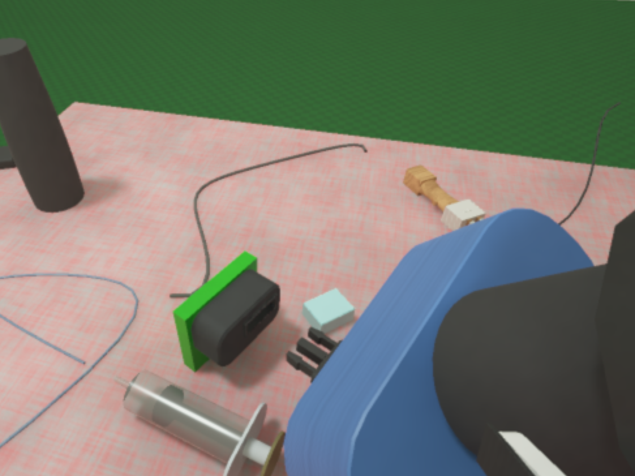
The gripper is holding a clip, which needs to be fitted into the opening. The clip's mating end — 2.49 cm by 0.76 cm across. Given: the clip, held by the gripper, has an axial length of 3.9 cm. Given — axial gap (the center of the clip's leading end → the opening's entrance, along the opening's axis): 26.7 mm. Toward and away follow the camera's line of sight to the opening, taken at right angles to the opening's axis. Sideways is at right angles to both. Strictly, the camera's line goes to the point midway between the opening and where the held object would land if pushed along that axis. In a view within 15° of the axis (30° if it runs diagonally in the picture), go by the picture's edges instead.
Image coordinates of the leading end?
(298,343)

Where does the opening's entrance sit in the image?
(261,315)

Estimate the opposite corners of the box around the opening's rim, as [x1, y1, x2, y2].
[247, 297, 275, 334]

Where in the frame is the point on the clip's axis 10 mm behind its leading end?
(314,353)

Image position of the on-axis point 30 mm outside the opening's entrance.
(305,343)

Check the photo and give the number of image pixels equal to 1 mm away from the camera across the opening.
0.7

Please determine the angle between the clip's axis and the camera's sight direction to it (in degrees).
73°

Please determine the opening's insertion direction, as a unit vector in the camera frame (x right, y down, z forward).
[-0.76, -0.44, 0.47]

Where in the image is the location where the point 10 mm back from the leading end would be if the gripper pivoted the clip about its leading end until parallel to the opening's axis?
(314,353)

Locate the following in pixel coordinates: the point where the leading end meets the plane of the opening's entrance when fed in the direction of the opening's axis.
(259,318)

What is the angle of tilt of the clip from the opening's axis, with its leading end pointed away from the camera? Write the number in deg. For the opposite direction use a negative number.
0

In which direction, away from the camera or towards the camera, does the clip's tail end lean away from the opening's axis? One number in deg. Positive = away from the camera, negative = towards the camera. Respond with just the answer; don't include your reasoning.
0

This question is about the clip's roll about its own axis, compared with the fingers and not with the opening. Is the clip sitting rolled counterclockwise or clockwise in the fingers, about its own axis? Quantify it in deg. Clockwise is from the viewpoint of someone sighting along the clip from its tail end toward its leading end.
Clockwise, 11°
